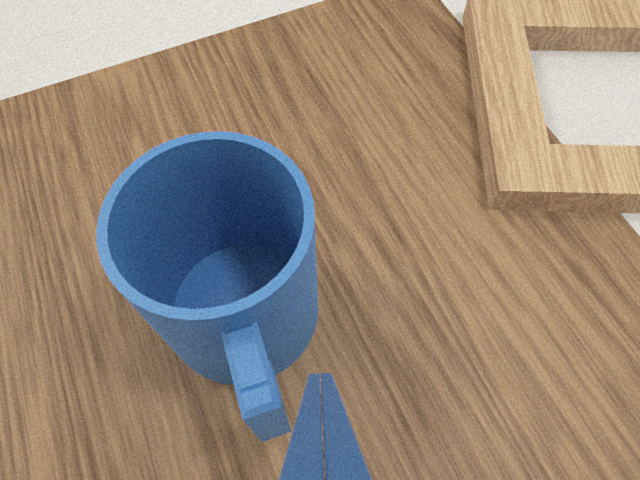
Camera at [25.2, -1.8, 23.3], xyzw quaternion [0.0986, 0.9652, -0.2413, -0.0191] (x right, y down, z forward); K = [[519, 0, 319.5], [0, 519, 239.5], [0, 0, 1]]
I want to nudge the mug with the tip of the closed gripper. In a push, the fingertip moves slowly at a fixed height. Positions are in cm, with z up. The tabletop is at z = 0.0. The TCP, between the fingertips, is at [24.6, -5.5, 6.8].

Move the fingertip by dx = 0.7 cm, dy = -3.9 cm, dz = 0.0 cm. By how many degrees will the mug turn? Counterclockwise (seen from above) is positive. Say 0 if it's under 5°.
12

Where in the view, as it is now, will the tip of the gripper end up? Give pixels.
[279, 270]

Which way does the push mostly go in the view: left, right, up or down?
up

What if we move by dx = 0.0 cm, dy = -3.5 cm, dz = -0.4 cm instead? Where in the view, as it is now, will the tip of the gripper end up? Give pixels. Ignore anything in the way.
[300, 282]

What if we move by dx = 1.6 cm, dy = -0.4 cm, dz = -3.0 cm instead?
[276, 394]

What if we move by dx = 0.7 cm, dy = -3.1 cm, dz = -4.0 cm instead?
[288, 330]

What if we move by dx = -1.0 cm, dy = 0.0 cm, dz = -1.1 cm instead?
[350, 379]

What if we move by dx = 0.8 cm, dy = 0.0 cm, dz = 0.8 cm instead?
[292, 377]

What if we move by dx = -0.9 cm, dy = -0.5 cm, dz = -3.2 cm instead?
[341, 380]

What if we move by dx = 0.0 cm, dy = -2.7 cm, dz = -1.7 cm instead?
[306, 317]
